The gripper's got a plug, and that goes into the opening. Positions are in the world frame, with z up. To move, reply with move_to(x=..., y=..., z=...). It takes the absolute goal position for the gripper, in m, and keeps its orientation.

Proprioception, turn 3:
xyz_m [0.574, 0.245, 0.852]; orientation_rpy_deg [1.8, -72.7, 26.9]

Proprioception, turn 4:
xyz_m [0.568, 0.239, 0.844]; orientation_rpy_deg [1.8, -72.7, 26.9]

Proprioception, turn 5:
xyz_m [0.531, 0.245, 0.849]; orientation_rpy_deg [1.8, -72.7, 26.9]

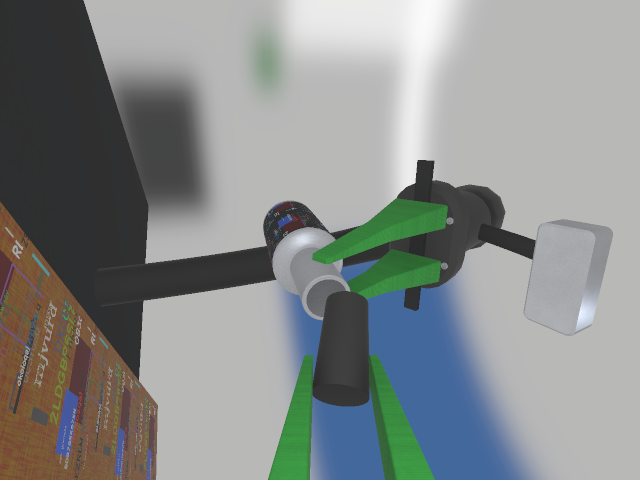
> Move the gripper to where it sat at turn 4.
move_to(x=0.568, y=0.239, z=0.844)
